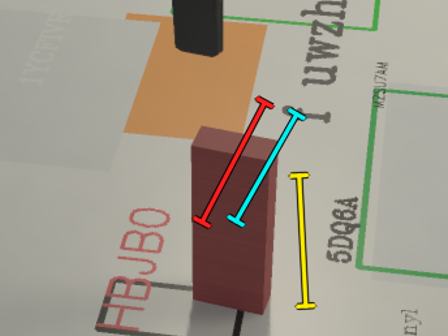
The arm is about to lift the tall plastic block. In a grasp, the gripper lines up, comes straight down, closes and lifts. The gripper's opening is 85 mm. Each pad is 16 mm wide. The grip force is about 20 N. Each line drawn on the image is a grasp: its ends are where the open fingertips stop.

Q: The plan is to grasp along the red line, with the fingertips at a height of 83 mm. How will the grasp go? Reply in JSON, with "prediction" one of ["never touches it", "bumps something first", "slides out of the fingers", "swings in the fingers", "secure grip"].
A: {"prediction": "secure grip"}
